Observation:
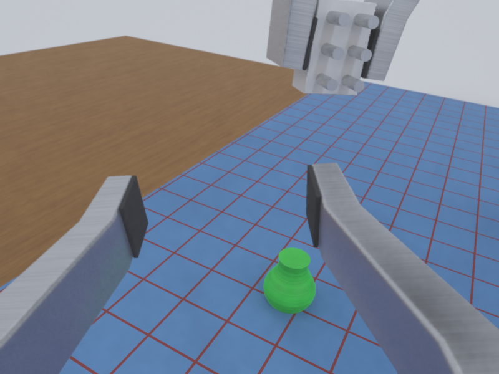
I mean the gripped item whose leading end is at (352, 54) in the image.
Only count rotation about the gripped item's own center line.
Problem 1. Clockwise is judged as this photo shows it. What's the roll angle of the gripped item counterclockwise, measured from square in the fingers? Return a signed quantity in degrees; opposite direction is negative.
4

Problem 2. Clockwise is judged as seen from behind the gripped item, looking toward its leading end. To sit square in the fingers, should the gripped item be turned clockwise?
No

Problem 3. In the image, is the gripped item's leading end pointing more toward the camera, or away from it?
Toward

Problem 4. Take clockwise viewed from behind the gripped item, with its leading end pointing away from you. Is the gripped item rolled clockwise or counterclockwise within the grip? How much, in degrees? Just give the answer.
Clockwise, 4 degrees
